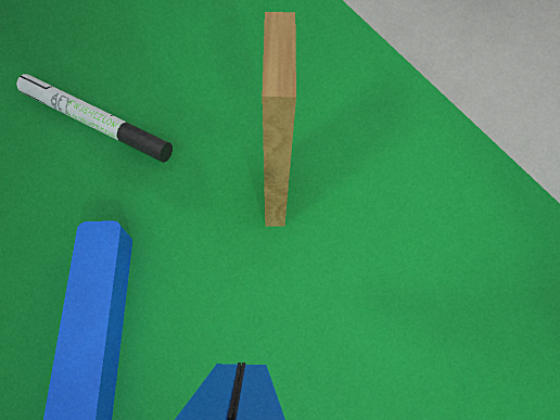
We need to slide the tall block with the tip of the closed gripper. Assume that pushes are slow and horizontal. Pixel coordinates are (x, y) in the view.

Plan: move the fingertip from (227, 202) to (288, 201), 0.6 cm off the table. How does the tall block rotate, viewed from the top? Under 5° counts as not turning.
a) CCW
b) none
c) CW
a
